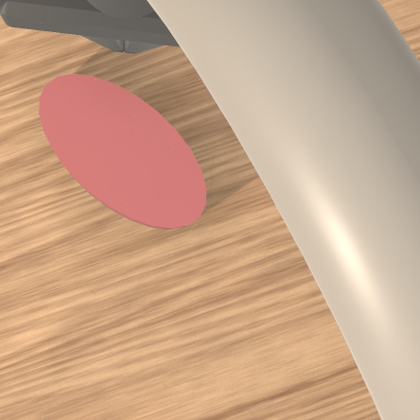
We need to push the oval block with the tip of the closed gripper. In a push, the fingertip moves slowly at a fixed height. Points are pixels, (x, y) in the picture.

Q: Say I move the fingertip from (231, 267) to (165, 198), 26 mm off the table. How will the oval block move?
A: It slides along with almost no turn.
